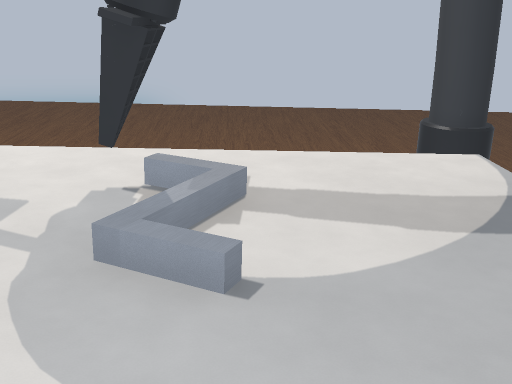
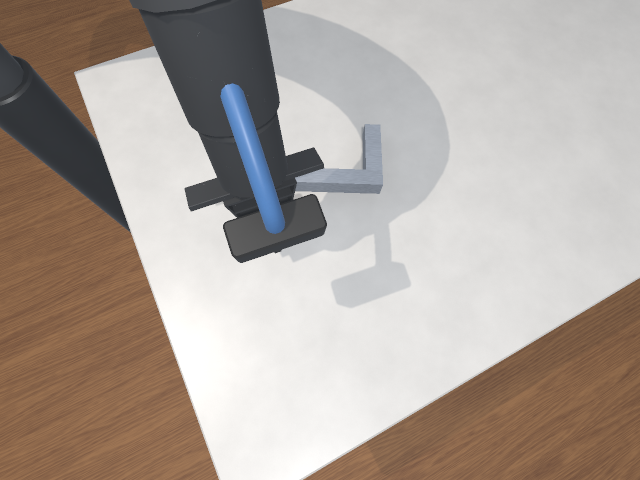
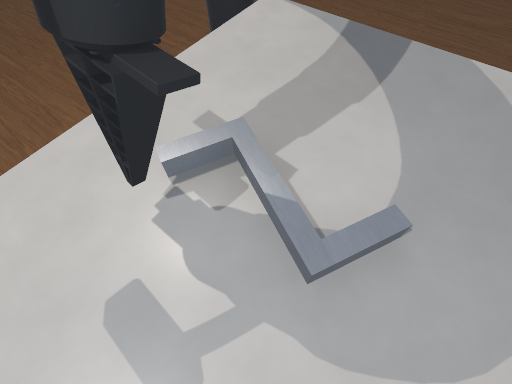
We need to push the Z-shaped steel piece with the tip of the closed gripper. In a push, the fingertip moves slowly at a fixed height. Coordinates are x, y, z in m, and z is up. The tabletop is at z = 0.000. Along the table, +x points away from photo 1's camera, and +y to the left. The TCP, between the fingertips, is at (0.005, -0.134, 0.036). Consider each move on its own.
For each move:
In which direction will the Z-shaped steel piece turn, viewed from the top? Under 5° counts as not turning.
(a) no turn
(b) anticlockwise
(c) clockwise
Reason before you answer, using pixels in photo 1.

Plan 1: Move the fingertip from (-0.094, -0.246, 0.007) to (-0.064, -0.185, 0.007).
Center of mass: (182, 206)
Path: (237, 223) to (153, 206)
The line of the push goes through the center of mass.
That leaves almost no lever to turn it.
Answer: a

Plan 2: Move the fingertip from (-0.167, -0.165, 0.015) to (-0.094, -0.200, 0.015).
Center of mass: (182, 206)
Path: (84, 252) to (168, 210)
Looking along the push, its line passes 0.002 m right of the center of mass.
That leaves almost no lever to turn it.
Answer: a

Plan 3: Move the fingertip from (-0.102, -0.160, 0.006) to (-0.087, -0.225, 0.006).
Center of mass: (182, 206)
Path: (105, 226) to (205, 221)
Looking along the push, its line passes 0.016 m right of the center of mass.
Pushing on the right turns it counterclockwise.
Answer: b
